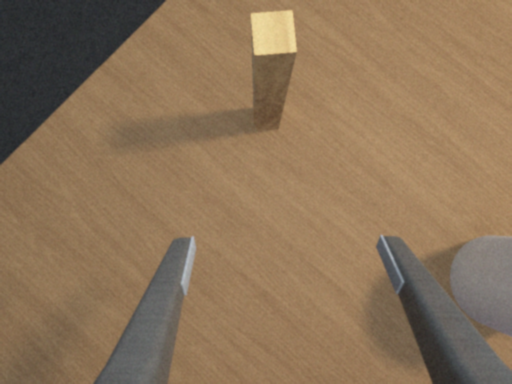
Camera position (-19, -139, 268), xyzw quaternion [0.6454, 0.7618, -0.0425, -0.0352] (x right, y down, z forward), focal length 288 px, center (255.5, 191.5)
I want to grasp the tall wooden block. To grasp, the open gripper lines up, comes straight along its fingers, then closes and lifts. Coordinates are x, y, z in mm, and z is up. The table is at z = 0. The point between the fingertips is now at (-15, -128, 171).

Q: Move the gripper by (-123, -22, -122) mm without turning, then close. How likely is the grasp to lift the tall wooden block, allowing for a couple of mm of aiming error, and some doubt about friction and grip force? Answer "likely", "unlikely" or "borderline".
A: likely
